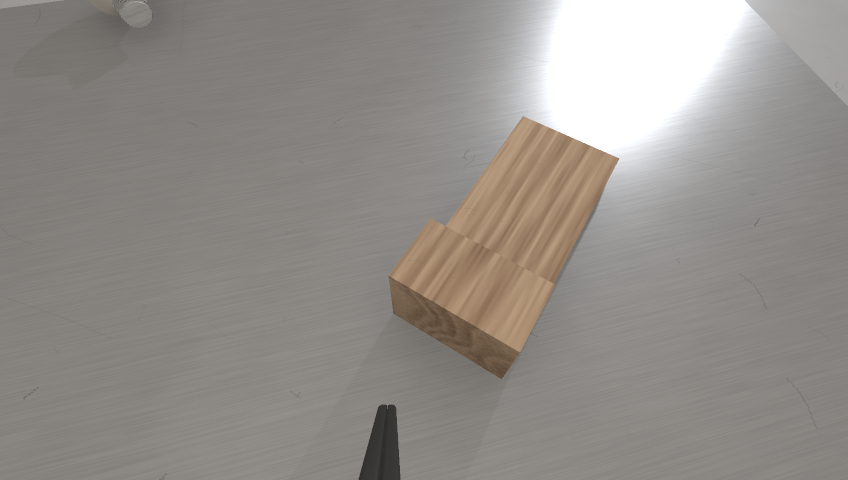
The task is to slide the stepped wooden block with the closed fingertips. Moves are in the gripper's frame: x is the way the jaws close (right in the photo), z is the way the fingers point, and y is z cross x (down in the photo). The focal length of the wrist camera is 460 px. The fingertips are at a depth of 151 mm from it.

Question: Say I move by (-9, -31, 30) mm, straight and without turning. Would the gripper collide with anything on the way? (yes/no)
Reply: no
